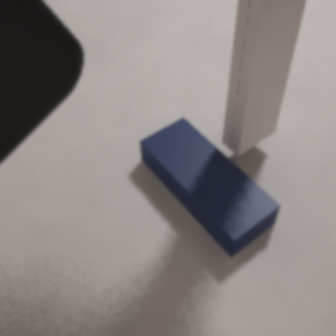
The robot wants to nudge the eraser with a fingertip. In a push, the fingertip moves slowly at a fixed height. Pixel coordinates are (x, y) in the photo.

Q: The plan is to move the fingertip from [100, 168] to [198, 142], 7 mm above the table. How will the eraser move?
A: It slides, and turns clockwise by about 50° (seen from above).

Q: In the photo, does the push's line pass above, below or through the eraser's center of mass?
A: Above it
